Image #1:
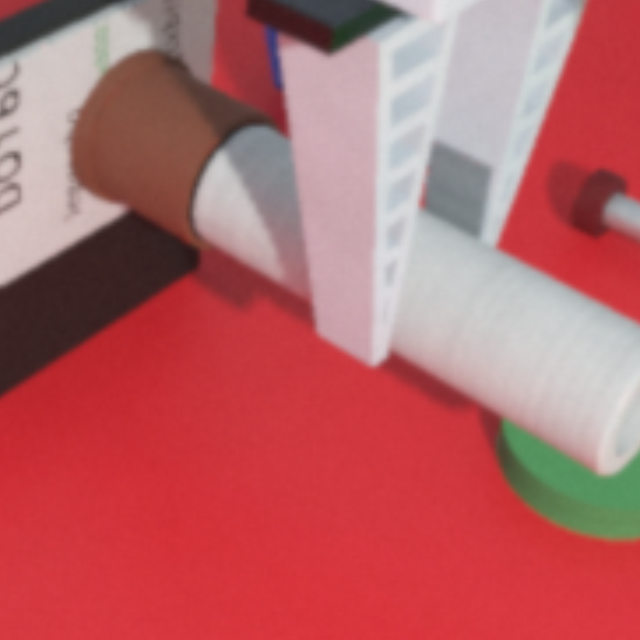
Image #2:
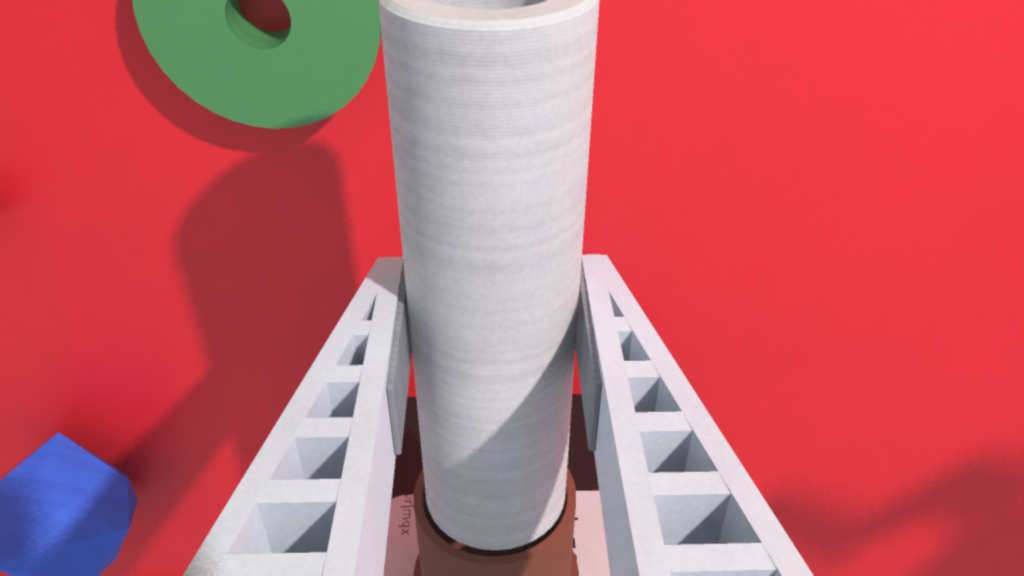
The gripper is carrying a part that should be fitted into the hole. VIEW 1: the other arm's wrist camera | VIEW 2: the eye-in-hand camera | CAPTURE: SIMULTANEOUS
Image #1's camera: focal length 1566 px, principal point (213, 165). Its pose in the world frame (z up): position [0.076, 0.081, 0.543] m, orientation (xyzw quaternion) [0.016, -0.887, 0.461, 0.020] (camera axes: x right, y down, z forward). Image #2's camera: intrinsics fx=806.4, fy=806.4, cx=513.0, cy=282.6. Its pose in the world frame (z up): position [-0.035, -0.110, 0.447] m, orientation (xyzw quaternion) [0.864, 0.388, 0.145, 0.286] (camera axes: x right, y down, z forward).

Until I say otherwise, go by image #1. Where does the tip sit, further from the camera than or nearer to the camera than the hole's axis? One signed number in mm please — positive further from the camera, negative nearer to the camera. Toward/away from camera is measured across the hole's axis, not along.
-0.2
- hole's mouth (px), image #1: (233, 182)
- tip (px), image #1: (237, 184)
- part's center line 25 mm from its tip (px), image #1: (326, 234)
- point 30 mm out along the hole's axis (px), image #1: (341, 242)
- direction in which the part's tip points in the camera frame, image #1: [-0.74, -0.42, 0.53]
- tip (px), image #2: (495, 489)
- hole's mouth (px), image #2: (495, 493)
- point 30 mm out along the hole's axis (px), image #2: (493, 386)
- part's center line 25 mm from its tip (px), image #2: (494, 401)
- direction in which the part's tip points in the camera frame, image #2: [0.00, 0.79, 0.61]
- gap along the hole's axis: 1.2 mm
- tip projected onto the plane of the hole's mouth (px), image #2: (495, 493)
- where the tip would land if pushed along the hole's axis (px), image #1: (233, 181)
